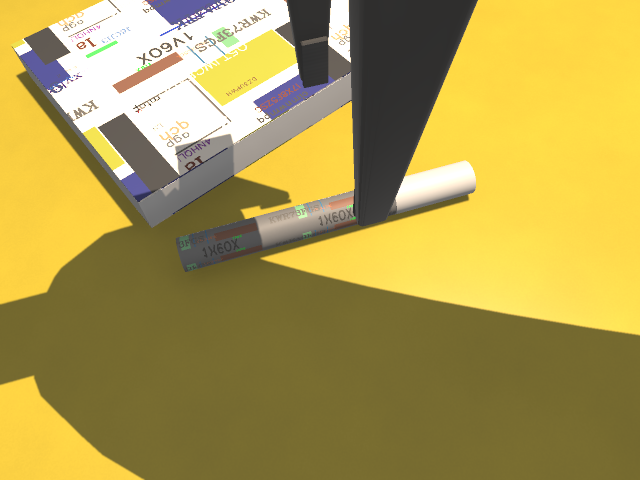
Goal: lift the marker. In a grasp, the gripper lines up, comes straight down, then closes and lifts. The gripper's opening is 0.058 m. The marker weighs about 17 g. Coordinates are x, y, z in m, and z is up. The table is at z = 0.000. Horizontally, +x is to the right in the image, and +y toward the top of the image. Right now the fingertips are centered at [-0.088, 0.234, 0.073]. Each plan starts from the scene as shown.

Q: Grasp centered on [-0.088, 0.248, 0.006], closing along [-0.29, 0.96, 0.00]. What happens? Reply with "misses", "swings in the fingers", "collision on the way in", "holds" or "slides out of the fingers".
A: holds

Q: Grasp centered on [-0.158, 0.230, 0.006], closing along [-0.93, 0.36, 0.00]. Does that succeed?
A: No.

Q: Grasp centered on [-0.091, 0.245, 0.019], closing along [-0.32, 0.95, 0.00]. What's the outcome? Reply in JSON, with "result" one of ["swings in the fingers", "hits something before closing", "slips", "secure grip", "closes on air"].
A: {"result": "closes on air"}

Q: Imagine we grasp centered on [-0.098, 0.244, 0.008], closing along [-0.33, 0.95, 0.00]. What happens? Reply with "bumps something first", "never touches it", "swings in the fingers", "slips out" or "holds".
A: holds

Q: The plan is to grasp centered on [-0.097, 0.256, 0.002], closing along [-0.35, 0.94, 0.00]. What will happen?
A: It's held firmly, and lifts cleanly.

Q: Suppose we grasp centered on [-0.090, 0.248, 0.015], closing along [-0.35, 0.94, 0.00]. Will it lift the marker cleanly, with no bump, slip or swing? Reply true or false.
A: false

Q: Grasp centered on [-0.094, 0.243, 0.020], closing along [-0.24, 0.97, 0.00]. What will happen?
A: The fingers miss it, and close on air.

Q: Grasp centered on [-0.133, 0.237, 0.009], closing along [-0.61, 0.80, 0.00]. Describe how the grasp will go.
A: A finger hits the book on the way in.
